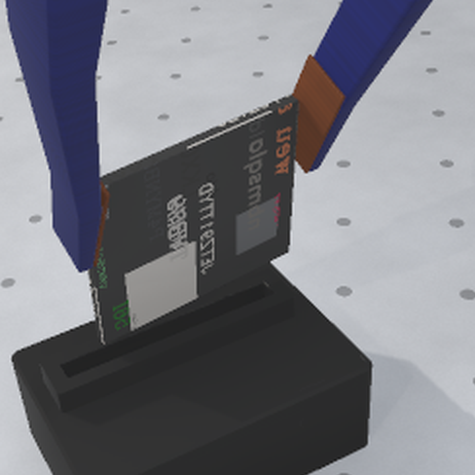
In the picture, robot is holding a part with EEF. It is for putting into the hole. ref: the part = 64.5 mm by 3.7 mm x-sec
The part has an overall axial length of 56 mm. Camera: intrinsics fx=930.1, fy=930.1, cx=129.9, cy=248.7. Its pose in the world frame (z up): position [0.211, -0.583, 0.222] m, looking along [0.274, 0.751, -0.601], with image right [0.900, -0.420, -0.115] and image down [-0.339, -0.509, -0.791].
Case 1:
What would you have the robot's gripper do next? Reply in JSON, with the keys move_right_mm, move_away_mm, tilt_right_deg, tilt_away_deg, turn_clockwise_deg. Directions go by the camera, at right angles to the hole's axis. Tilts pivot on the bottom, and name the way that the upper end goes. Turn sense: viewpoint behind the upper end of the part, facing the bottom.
{"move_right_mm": -8.7, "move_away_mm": -8.6, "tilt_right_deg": -2, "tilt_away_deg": 8, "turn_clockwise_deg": 5}
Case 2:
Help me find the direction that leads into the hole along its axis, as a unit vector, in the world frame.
[0.00, 0.00, -1.00]
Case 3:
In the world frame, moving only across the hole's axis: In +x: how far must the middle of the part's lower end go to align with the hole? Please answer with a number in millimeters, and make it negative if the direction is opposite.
-11.4
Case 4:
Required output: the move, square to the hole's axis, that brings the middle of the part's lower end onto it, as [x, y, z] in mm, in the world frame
[-11.4, -4.4, 0.0]
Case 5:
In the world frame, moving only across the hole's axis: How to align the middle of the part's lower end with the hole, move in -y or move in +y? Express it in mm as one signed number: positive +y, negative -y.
-4.4
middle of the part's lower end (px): (196, 293)
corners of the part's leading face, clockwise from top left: (97, 336), (281, 245), (289, 252), (104, 345)
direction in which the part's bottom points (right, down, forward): [0.07, 0.70, 0.71]
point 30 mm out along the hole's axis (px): (160, 245)
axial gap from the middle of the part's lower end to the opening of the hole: 4.6 mm
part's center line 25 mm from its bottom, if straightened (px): (190, 224)
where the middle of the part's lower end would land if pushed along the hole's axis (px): (197, 305)
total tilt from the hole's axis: 8 deg
